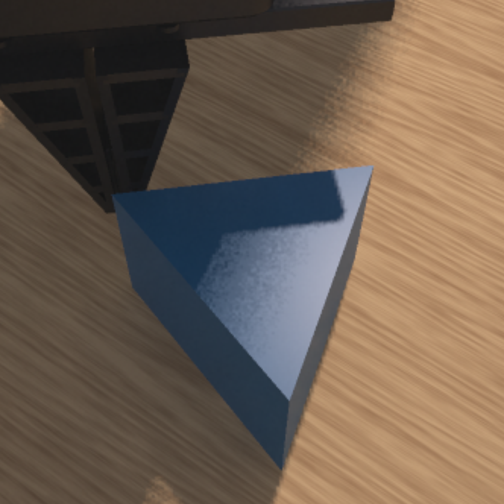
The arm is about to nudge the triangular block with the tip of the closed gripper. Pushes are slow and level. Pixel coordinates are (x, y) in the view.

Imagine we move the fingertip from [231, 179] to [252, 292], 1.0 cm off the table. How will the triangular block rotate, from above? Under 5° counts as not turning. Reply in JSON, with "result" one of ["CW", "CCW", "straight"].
{"result": "straight"}

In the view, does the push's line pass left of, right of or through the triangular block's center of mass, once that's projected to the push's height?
Through it

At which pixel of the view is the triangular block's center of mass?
[257, 292]
